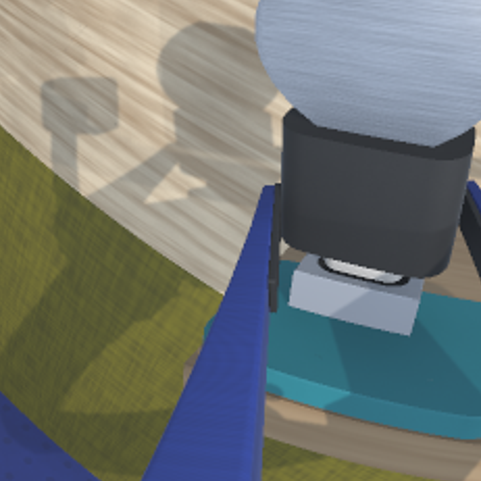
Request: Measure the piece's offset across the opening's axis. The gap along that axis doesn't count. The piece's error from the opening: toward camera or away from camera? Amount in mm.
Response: Toward camera, 2.3 mm.
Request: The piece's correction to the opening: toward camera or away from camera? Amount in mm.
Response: Away from camera, 2.3 mm.
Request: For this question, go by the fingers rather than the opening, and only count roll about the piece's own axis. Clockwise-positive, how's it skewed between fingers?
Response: +22°
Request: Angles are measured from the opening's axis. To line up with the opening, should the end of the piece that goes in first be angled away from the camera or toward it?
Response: toward
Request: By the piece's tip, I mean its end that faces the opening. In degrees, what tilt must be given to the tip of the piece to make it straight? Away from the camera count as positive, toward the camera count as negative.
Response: -13°
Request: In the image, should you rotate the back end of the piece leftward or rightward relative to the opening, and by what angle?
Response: Rightward, 3°
